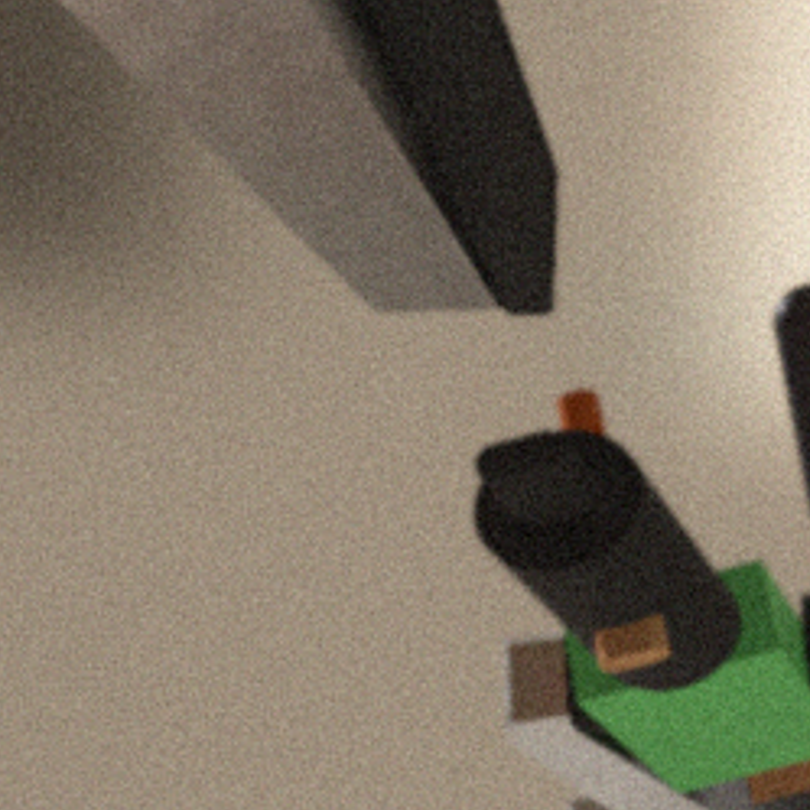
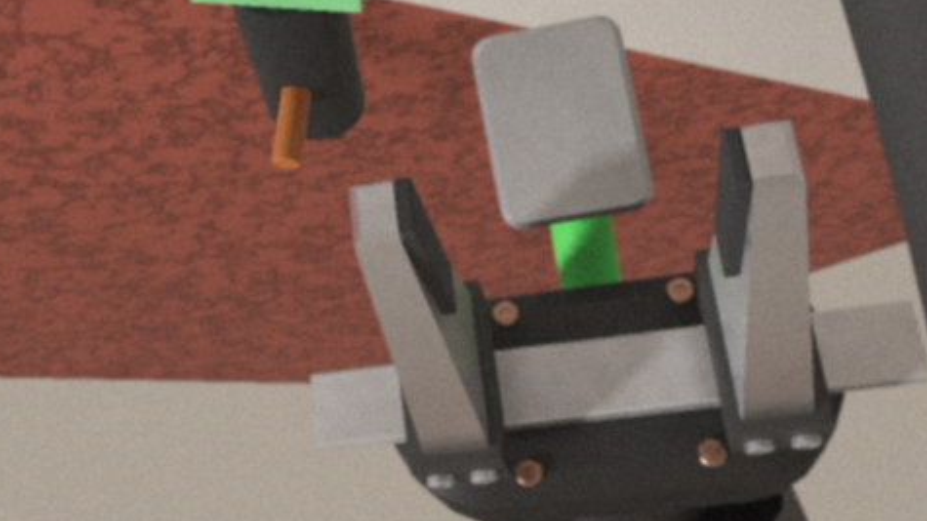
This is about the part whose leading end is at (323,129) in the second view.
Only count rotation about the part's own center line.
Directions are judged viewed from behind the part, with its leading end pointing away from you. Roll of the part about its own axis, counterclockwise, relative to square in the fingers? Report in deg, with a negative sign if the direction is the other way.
-10
